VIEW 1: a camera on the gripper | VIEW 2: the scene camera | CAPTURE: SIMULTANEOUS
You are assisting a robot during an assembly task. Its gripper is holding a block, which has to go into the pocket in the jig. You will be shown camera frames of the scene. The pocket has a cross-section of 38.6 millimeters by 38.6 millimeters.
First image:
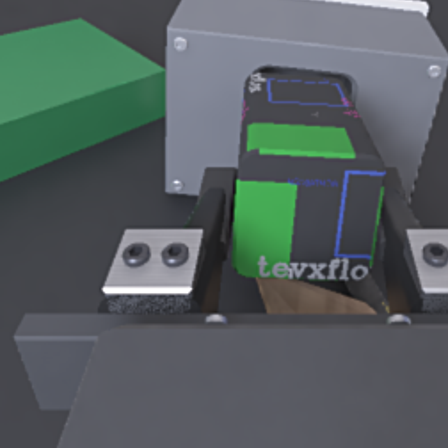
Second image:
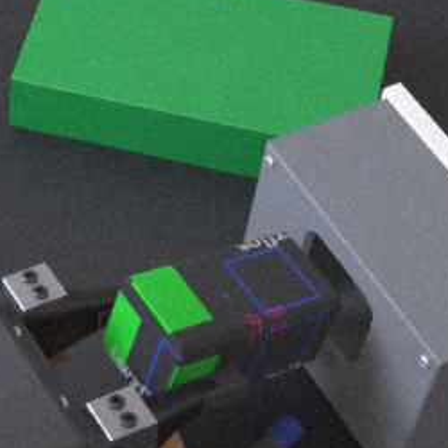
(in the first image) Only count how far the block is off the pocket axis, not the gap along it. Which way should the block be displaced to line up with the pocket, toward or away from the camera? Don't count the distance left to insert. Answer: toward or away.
away

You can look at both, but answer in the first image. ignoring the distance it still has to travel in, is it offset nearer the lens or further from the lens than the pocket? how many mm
nearer the lens, 5.1 mm

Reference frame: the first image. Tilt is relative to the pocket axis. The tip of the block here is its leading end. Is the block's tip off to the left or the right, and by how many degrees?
The left, 4°

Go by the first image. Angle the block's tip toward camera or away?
toward

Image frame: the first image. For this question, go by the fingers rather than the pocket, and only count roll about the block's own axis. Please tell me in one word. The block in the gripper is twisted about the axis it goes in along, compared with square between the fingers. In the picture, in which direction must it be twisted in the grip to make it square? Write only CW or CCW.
CCW

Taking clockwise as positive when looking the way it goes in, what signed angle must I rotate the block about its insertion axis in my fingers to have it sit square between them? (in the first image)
-5°

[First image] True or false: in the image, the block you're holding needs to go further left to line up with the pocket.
False
